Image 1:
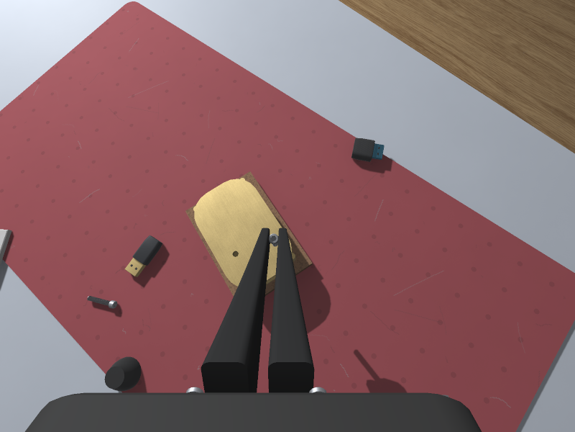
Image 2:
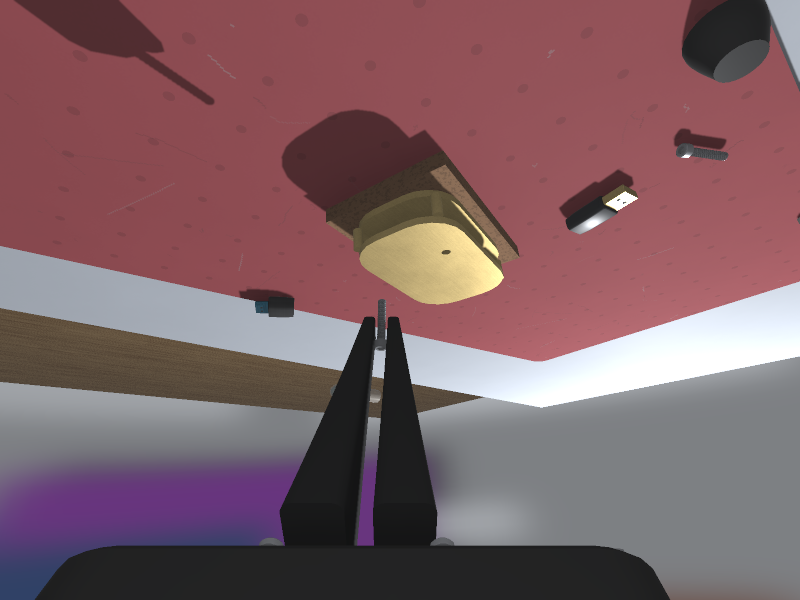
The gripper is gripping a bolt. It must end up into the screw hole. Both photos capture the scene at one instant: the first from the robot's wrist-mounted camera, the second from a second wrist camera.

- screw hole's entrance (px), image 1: (235, 253)
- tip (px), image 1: (275, 243)
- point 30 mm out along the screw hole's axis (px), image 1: (225, 245)
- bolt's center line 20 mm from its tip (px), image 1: (273, 239)
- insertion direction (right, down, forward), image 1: [0.07, 0.30, 0.95]
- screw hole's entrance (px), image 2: (446, 252)
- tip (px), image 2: (382, 300)
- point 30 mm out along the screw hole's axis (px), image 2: (453, 306)
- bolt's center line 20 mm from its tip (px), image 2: (381, 338)
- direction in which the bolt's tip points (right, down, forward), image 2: [0.00, -0.87, 0.49]
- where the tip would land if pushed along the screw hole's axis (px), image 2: (379, 258)
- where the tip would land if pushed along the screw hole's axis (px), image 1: (278, 250)
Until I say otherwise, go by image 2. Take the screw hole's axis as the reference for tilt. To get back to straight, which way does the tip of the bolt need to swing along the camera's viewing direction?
Toward the camera
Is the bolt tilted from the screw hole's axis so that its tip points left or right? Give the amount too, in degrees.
right, 4°
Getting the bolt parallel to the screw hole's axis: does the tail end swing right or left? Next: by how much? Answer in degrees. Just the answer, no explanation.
right, 4°
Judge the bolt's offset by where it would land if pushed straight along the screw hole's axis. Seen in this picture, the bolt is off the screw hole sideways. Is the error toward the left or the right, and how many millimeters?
Toward the left, 33.6 mm
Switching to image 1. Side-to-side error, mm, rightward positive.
33.5 mm
